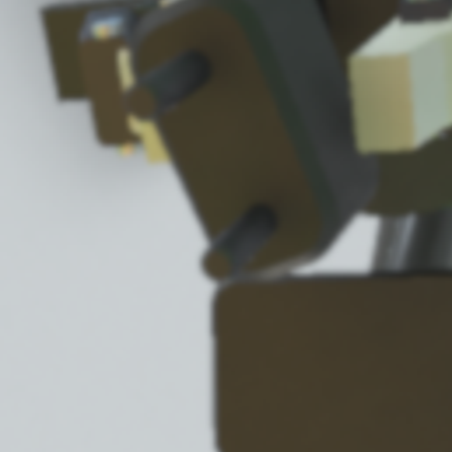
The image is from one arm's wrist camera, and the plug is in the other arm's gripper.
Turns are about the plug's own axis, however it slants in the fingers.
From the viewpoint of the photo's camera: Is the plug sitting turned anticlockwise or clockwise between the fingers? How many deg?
Anticlockwise, 17 degrees

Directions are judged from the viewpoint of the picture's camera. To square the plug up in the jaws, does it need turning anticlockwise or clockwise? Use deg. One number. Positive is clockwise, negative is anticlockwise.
17
